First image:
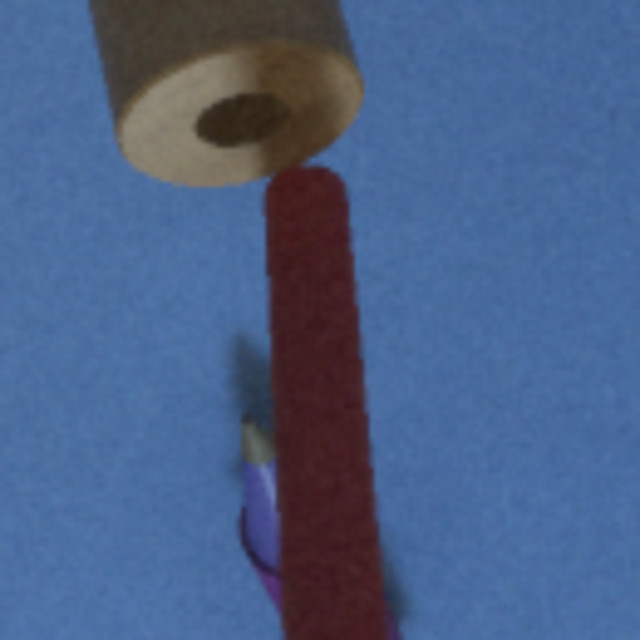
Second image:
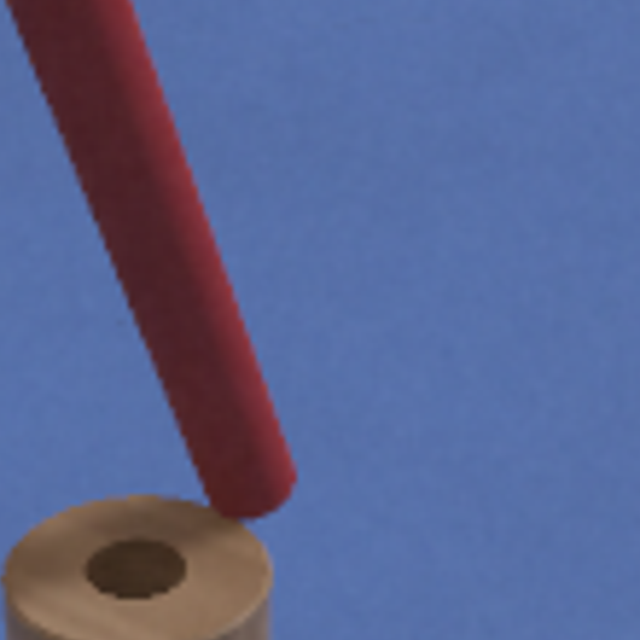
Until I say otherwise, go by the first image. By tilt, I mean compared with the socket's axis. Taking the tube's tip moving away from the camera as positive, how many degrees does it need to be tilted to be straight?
-21°
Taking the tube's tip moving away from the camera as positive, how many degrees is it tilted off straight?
21°
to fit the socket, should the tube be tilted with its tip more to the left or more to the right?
left
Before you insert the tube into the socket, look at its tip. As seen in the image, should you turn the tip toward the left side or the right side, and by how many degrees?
The left side, 7 degrees
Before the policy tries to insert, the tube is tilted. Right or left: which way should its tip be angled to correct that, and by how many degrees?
Left, 7 degrees
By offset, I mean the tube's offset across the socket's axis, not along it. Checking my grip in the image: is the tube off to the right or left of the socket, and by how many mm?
Right, 3.6 mm
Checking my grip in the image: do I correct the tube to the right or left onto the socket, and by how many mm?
Left, 3.6 mm
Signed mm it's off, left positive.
-3.6 mm
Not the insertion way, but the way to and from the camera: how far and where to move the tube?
12.1 mm closer to the camera
